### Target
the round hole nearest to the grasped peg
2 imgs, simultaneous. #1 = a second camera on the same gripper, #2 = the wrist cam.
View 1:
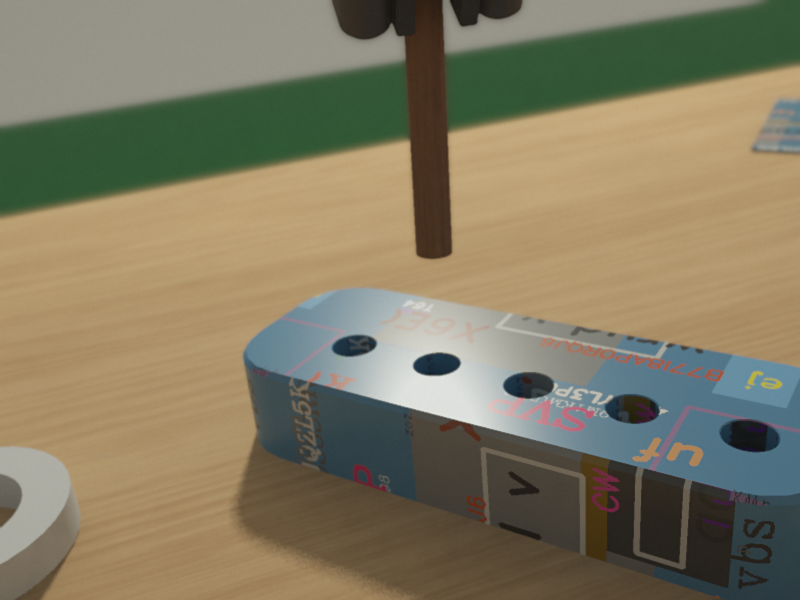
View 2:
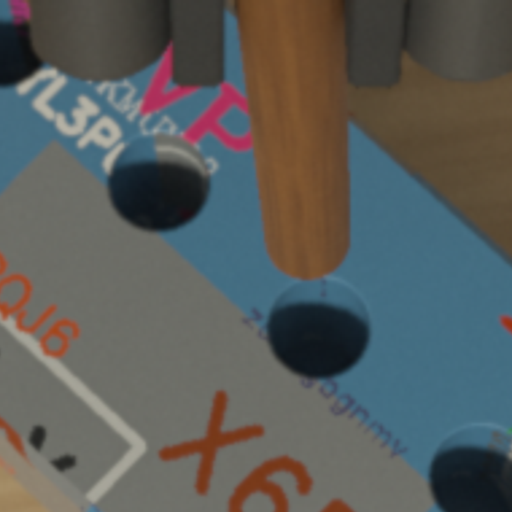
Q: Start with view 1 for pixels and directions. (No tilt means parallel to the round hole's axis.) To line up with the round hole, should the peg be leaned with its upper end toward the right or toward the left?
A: Its upper end should be leaned toward the left.
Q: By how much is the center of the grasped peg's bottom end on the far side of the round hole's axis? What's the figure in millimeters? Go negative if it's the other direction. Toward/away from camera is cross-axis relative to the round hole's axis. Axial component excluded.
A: 0.2
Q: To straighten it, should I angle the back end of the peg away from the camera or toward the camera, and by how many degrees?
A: Toward the camera, 2 degrees
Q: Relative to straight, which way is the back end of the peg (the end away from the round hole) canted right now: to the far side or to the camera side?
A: Far side
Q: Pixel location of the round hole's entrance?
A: x=436, y=364
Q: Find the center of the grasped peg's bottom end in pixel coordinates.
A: x=434, y=252
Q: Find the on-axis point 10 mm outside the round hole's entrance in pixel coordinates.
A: x=431, y=299
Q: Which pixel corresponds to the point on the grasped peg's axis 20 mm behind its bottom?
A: x=427, y=99
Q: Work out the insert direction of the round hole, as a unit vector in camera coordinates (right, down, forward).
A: [0.09, 0.90, 0.43]
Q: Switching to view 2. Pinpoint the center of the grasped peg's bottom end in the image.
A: x=307, y=238
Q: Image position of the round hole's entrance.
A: x=318, y=327
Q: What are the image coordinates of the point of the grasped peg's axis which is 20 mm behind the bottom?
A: x=298, y=104
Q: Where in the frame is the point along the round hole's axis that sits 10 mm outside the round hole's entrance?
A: x=321, y=275
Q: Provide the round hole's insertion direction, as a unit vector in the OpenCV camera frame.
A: [0.03, 0.11, 0.99]
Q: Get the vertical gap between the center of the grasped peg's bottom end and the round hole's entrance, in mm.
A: 16.6
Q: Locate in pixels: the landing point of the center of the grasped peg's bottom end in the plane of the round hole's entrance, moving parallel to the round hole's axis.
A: x=304, y=328
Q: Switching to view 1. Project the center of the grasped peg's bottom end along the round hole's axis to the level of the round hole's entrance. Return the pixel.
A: x=442, y=362
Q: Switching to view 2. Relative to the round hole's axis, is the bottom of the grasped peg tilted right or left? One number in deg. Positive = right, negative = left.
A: 2
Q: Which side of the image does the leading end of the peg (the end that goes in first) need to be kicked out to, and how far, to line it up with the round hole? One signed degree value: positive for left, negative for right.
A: 2°
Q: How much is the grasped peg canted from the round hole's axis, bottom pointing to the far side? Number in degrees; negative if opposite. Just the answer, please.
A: 1
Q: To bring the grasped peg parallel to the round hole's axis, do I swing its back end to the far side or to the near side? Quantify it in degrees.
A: 1 degree to the far side
